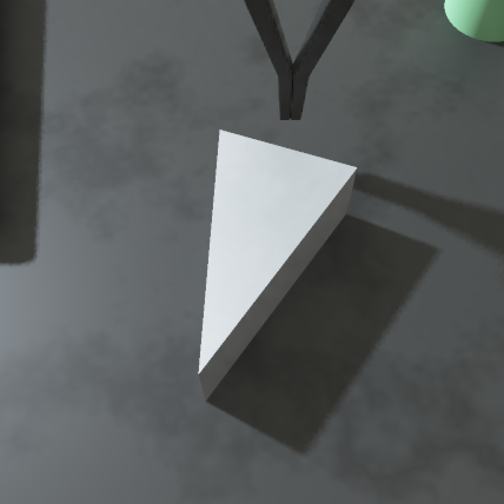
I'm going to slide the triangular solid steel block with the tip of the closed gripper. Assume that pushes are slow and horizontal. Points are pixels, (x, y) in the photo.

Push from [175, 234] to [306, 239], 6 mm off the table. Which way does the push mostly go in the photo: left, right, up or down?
right

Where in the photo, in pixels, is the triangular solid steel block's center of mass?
[260, 237]

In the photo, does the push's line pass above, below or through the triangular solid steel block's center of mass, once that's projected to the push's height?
Above it

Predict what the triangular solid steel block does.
It slides, and turns clockwise by about 40° (seen from above).
